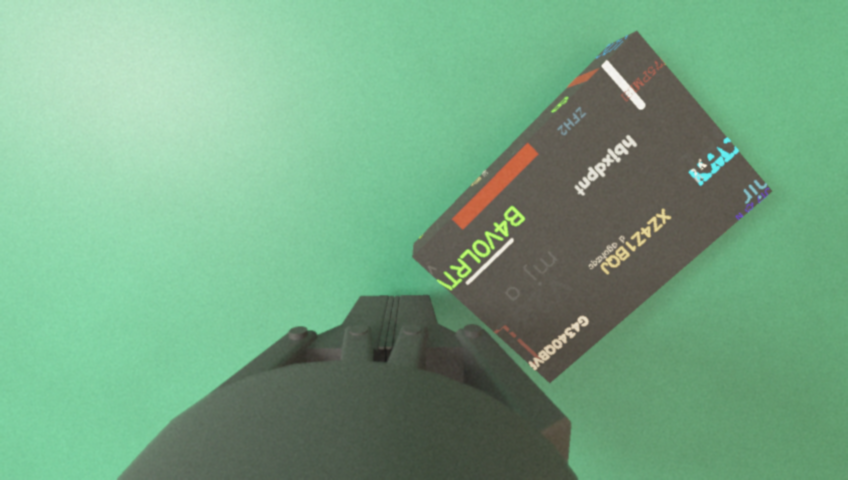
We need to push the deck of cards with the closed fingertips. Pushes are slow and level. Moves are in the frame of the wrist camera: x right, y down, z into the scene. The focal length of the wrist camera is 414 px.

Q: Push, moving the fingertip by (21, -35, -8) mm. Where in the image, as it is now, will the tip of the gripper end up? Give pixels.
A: (461, 218)

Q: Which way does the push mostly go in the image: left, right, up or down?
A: up

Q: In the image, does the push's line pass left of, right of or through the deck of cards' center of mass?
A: Left of it

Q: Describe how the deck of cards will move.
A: It slides, and turns clockwise by about 25° (seen from above).

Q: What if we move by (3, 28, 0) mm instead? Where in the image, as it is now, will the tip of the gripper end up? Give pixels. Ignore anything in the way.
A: (404, 409)
